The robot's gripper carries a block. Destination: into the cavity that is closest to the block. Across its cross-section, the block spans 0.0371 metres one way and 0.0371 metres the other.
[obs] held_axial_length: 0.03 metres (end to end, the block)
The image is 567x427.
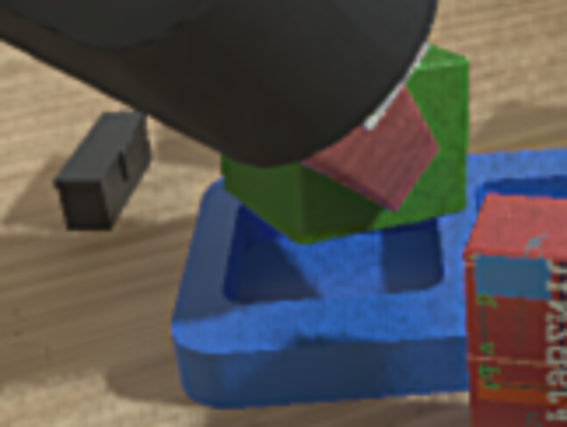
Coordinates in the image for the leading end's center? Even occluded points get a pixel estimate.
x=342, y=200
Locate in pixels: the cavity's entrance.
x=335, y=240
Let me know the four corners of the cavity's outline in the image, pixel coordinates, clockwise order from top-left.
x=239, y=196, x=435, y=183, x=446, y=289, x=218, y=306
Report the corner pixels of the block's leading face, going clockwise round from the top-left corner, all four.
x=223, y=189, x=378, y=161, x=466, y=211, x=299, y=247
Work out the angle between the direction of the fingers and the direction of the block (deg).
46°
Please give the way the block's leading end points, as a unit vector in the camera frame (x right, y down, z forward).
[-0.02, 0.93, 0.36]
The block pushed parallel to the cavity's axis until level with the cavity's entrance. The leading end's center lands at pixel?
x=349, y=261
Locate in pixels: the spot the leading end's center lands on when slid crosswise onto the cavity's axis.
x=329, y=179
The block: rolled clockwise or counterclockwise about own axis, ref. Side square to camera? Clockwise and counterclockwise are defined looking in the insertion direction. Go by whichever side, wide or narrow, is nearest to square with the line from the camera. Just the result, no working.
counterclockwise
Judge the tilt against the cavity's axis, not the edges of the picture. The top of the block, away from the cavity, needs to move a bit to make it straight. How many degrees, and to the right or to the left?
4° to the left
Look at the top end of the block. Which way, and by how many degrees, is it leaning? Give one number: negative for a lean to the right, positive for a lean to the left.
-4°
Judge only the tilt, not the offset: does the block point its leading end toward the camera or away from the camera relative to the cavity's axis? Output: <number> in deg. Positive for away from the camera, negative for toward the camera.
-8
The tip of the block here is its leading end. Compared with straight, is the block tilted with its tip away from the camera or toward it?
It's tilted with its tip toward the camera.
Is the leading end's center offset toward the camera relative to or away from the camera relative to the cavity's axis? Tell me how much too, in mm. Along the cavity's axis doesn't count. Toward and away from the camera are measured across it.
toward, 9.4 mm
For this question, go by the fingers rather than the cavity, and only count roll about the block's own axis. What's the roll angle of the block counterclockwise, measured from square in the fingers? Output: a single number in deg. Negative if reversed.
-7
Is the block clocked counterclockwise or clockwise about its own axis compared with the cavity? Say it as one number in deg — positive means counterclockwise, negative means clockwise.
29
